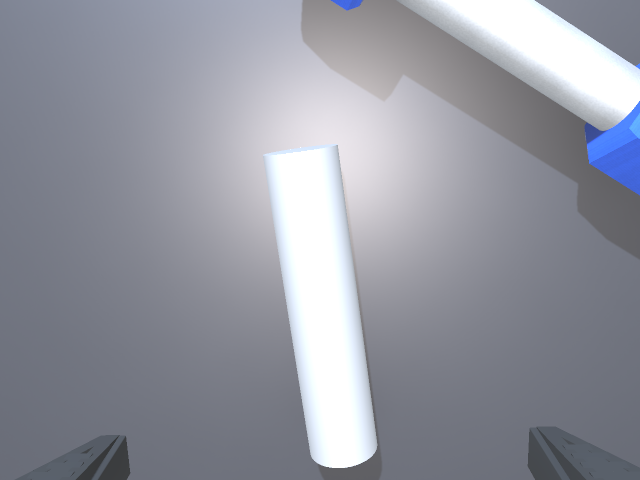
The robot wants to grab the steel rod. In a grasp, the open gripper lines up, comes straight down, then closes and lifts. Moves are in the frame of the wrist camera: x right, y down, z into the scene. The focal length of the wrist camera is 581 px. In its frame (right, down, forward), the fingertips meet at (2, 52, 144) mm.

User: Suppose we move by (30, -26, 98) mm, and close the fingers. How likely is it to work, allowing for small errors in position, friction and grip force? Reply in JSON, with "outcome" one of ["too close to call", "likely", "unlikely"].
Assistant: {"outcome": "likely"}

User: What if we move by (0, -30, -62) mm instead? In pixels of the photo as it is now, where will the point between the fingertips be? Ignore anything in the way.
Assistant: (331, 395)

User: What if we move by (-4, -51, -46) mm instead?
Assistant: (305, 247)
